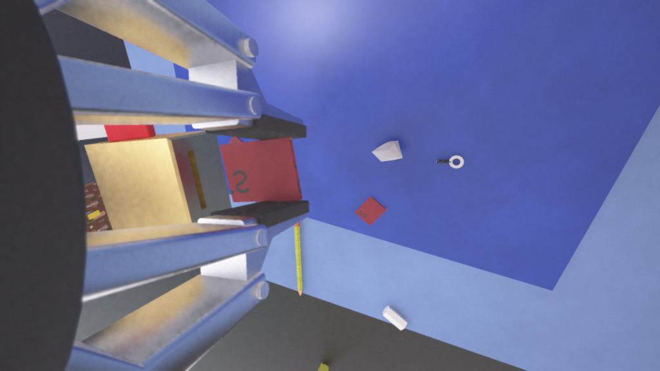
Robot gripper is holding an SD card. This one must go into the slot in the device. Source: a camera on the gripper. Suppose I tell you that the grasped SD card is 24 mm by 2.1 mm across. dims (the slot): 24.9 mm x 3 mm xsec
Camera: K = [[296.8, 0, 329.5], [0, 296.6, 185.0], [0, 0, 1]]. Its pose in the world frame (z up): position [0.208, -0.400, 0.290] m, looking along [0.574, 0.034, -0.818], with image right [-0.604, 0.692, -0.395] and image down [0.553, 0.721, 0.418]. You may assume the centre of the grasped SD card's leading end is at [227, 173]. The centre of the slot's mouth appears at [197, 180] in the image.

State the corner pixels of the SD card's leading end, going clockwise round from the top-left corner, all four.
[218, 145], [222, 144], [235, 200], [232, 202]
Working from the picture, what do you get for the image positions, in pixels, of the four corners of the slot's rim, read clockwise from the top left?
[187, 150], [193, 149], [206, 207], [201, 210]
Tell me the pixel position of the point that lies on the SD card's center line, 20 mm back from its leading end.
[268, 171]
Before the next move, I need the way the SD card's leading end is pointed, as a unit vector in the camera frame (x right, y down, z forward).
[-0.92, 0.04, 0.38]
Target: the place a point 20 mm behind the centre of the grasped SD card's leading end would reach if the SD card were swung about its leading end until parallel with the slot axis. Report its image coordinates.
[269, 173]
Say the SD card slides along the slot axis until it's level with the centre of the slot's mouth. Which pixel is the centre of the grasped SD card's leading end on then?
[207, 174]
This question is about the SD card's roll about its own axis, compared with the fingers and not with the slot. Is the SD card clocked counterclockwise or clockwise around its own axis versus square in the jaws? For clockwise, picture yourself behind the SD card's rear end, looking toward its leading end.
Counterclockwise
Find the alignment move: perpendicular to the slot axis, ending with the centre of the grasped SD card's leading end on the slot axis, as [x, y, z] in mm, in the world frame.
[-0.3, 0.4, 5.9]
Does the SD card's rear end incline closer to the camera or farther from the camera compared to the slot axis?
Closer
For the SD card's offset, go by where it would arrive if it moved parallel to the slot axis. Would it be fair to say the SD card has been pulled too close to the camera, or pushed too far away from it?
pushed
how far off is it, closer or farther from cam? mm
farther, 5.4 mm
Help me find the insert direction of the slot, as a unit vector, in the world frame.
[0.77, -0.63, 0.08]
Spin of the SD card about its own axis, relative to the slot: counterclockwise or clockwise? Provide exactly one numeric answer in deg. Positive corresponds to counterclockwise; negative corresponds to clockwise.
0
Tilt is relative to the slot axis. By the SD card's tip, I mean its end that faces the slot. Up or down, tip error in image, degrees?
Down 2°
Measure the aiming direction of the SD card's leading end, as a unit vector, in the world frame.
[0.80, -0.60, 0.07]
